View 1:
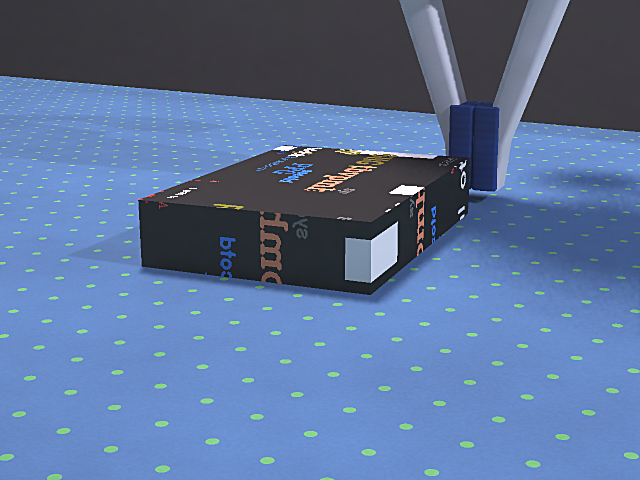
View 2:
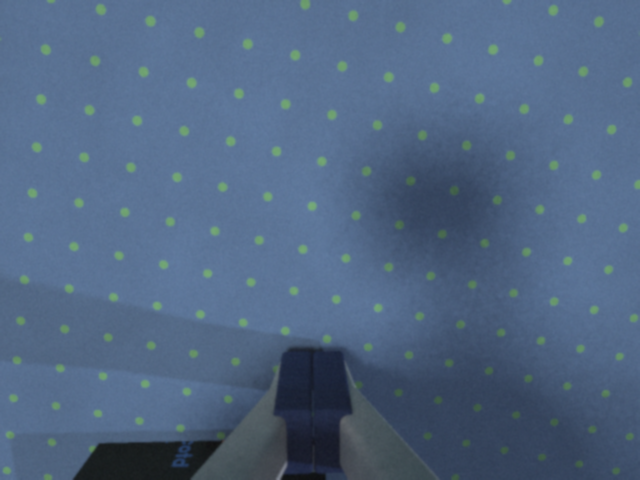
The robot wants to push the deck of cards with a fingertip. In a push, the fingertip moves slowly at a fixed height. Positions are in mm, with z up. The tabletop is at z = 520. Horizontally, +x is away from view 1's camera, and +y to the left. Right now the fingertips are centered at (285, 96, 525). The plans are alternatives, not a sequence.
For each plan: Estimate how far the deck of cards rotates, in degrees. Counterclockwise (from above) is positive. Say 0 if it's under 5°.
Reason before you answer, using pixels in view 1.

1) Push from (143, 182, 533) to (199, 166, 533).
Center of mass: (320, 207)
Path: (194, 281) to (277, 221)
Looking along the push, its line passes 3 mm left of the center of mass.
That leaves almost no lever to turn it.
Answer: 0

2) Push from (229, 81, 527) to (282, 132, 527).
Center of mass: (320, 207)
Path: (550, 216) to (378, 182)
Looking along the push, its line passes 51 mm right of the center of mass.
Pushing on the right turns it counterclockwise.
Answer: 37

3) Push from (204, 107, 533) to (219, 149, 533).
Center of mass: (320, 207)
Path: (480, 216) to (335, 204)
Looking along the push, its line passes 9 mm left of the center of mass.
Pushing on the left turns it clockwise.
Answer: -8

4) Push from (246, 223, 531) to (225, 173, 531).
Center of mass: (320, 207)
Path: (109, 193) to (255, 206)
Looking along the push, its line passes 12 mm right of the center of mass.
Pushing on the right turns it counterclockwise.
Answer: 10

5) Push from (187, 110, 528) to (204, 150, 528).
Center of mass: (320, 207)
Path: (479, 248) to (332, 233)
Looking along the push, its line passes 23 mm left of the center of mass.
Pushing on the left turns it clockwise.
Answer: -21

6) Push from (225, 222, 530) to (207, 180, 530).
Center of mass: (320, 207)
Path: (98, 212) to (229, 226)
Looking along the push, its line passes 32 mm right of the center of mass.
Pushing on the right turns it counterclockwise.
Answer: 22
